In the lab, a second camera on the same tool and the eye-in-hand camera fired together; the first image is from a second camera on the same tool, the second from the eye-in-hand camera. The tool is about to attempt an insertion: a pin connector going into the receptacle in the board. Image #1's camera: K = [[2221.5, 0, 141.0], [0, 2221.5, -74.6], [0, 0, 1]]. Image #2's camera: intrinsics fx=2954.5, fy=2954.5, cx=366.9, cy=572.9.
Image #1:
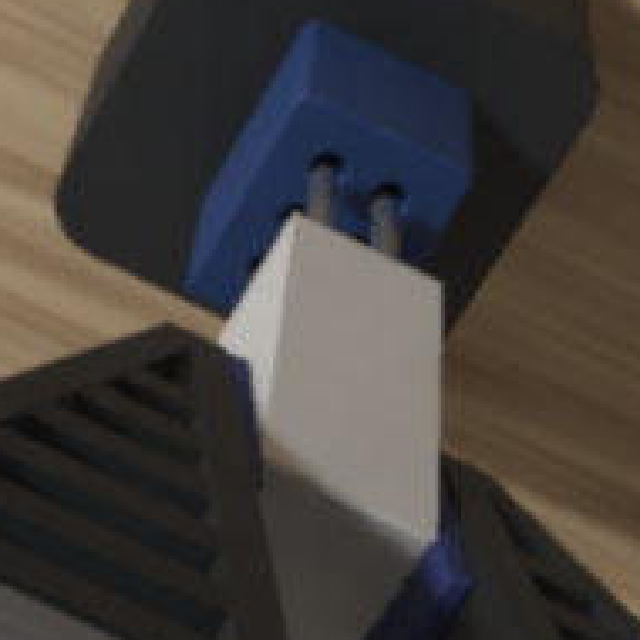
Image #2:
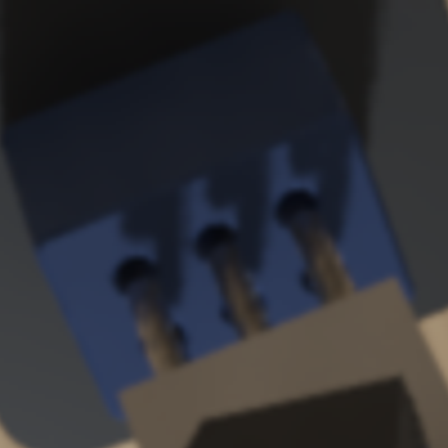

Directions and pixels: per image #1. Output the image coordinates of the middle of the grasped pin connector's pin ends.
(323, 245)

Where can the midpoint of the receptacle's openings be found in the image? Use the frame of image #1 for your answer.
(327, 235)

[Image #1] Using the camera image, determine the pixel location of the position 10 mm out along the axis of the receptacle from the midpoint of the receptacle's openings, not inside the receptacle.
(319, 309)

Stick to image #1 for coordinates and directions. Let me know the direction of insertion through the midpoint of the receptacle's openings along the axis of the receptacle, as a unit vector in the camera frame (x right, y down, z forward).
[0.13, -0.39, 0.91]

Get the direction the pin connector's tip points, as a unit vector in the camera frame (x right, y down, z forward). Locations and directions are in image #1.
[0.13, -0.40, 0.91]

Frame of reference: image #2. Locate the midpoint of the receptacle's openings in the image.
(230, 274)

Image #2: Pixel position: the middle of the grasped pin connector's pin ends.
(238, 292)

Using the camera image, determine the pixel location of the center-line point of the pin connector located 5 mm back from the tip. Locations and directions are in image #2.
(258, 340)

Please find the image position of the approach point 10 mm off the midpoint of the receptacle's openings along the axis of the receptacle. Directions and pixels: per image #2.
(270, 372)

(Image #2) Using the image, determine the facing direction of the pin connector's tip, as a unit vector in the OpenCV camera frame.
[-0.26, -0.62, 0.74]

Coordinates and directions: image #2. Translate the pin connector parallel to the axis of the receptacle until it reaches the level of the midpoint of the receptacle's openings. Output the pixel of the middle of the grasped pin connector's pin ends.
(232, 277)

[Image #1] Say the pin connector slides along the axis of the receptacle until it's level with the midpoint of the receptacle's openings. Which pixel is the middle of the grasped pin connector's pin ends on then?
(324, 234)

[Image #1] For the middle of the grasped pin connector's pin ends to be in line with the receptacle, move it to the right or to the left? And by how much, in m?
0.000 m

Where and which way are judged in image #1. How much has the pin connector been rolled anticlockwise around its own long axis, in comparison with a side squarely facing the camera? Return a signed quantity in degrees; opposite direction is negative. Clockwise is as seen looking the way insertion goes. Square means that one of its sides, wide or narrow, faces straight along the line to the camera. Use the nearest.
-22

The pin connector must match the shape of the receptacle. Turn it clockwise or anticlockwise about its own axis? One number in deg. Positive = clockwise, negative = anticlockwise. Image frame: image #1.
0

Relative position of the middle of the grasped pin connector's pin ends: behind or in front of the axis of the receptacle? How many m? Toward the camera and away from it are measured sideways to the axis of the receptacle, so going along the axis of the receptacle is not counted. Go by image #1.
0.000 m

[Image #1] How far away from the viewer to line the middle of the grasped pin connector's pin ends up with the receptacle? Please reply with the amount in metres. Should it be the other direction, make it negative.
0.000
